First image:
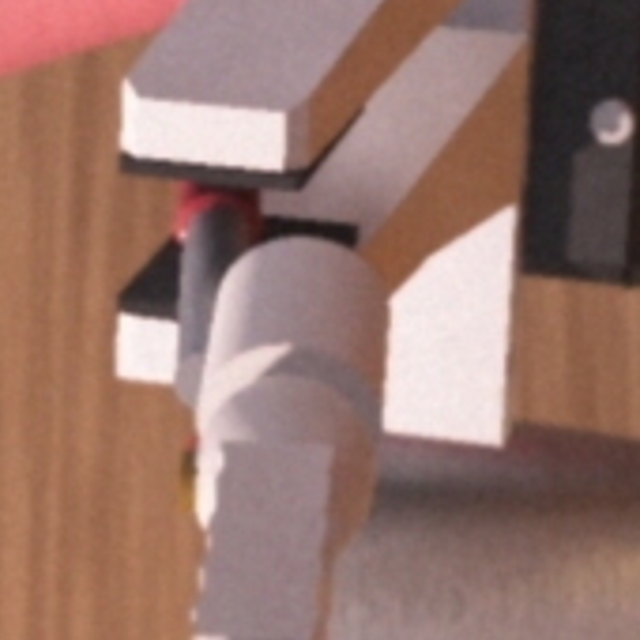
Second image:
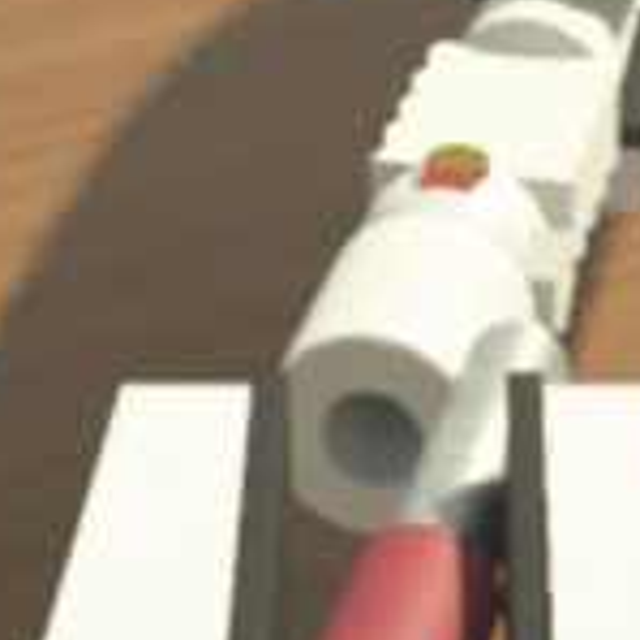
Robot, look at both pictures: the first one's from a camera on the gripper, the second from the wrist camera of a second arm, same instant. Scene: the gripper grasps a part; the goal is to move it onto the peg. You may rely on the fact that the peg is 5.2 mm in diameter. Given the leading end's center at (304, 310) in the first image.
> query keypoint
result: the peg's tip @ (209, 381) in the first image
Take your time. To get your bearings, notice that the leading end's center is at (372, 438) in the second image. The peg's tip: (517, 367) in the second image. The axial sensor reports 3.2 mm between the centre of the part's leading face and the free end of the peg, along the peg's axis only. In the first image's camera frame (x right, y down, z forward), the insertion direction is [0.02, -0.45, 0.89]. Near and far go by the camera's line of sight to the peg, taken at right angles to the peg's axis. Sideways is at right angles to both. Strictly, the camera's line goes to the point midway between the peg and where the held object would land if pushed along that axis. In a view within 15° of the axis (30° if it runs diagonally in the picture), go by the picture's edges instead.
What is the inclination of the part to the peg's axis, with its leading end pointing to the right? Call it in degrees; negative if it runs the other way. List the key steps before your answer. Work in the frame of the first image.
Leading end at (304, 310)
30 mm back along its center line: (268, 589)
If it were straight, that would be at (305, 584)
The difference has a component of 36.4 px to the left
At about 17.32 px/mm, that's 36.4 / 17.32 = 2.1 mm
Its tail end leans asin(2.1 / 30) = 4° that way, so its leading end points to the right
Answer: +4
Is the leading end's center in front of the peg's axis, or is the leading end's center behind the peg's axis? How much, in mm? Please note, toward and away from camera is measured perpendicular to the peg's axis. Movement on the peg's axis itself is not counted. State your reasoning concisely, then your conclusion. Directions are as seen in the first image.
The first image: leading end at (304, 310), peg at (209, 381)
The second image: leading end at (372, 438), peg at (517, 367)
Let g be the gap along the axis, d the offset away from the first image's camera, and s the offset to the right in the first image
s ≈ 6.4 mm
In the first image it looks -5.2 mm out along the axis: 0.55 g + 0.83 d - 0.03 s = -5.2
In the second image it looks -5.6 mm across the axis (right is positive): 0.94 d + 0.33 s = -5.6
Solving: g = 3.3 mm, d = -8.2 mm
Answer: 8.2 mm in front
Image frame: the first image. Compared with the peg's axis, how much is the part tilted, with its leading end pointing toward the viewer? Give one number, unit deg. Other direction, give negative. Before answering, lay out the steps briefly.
Leading end at (304, 310)
30 mm back along its center line: (268, 589)
If it were straight, that would be at (305, 584)
The difference has a component of 6.7 px away from the viewer
At about 13.96 px/mm, that's 6.7 / 13.96 = 0.5 mm
Its tail end leans asin(0.5 / 30) = 1° that way, so its leading end points toward the viewer
Answer: +1
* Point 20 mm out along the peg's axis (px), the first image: (200, 555)
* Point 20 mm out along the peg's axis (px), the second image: (582, 206)
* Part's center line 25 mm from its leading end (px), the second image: (474, 213)
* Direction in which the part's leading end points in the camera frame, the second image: [-0.22, 0.29, -0.93]
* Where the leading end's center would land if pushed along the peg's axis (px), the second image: (357, 469)
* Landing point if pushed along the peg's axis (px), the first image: (304, 285)
